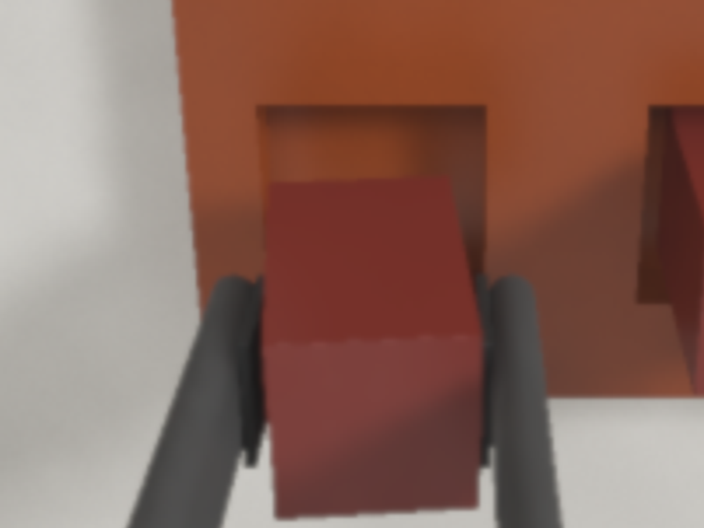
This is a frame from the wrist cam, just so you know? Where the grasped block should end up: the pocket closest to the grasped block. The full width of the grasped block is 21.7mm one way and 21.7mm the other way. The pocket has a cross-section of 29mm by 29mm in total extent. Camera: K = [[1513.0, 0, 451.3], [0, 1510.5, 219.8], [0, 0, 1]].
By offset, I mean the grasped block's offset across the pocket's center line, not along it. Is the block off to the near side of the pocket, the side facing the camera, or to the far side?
far
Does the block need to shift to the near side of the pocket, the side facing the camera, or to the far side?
near
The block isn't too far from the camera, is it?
Yes, it is.
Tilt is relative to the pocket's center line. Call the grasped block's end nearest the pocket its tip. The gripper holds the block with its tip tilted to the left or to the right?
The tip is tilted to the left.
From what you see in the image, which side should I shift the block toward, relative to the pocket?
The right
